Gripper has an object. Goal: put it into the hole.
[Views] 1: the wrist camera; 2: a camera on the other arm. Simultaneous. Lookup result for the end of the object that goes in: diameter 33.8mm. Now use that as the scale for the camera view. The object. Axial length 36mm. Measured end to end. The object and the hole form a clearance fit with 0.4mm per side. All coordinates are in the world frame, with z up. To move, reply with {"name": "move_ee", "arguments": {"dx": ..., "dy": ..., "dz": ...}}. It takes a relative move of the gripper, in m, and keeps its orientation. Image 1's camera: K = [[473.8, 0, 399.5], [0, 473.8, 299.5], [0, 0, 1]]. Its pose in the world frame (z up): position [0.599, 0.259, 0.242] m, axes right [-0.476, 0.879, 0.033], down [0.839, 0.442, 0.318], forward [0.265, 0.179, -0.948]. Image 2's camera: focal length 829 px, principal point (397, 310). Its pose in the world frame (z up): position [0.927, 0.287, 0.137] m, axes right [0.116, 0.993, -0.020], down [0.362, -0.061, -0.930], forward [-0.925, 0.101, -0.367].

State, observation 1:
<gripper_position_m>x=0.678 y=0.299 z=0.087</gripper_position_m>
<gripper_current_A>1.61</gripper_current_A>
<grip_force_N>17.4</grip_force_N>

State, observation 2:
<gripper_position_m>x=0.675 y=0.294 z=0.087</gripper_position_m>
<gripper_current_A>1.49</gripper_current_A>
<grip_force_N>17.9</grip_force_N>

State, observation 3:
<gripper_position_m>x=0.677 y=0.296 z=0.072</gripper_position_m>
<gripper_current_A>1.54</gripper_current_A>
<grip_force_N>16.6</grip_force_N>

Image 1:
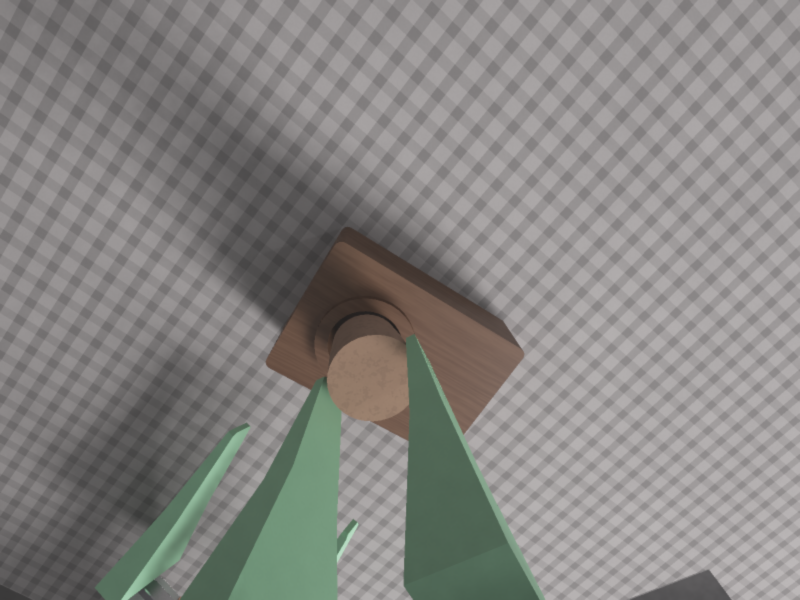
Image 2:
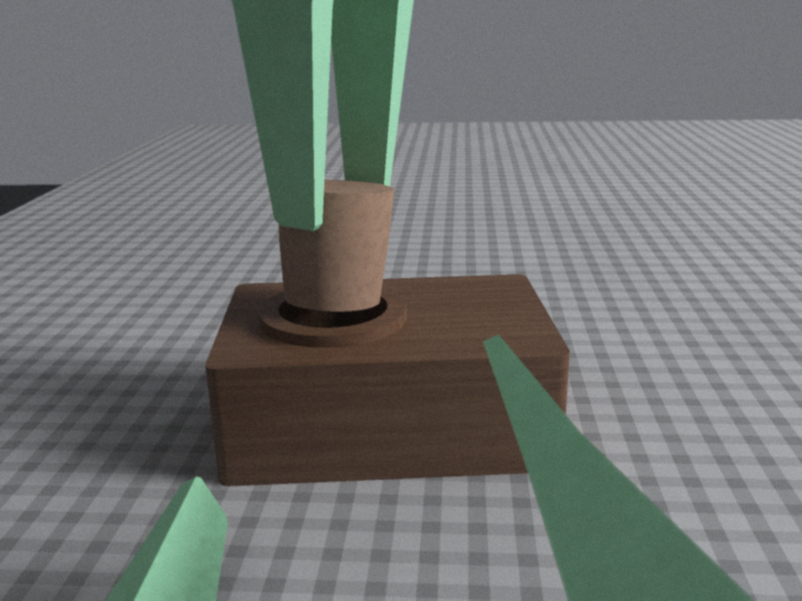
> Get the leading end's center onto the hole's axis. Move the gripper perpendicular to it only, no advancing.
{"name": "move_ee", "arguments": {"dx": 0.001, "dy": 0.000, "dz": 0.000}}
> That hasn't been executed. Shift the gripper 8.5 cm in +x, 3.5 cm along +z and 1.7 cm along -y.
{"name": "move_ee", "arguments": {"dx": 0.085, "dy": -0.017, "dz": 0.035}}
